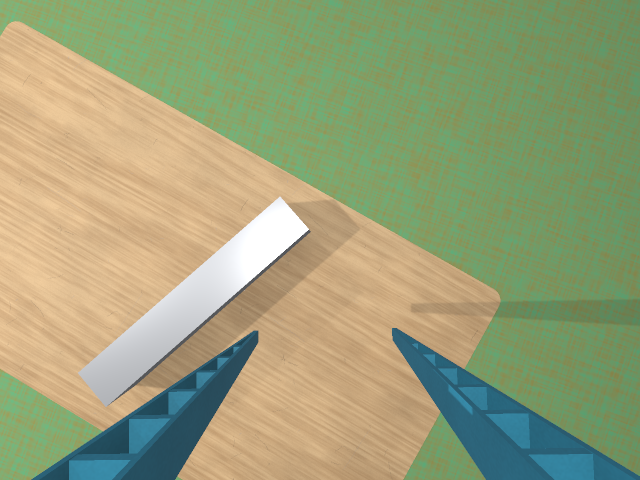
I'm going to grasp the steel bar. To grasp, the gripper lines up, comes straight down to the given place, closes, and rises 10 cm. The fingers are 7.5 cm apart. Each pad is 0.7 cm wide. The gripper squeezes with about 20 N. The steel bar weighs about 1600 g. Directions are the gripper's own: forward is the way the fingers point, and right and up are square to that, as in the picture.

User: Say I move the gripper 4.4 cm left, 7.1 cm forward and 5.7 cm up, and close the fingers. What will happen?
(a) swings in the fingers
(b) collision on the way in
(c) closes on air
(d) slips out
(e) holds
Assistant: a
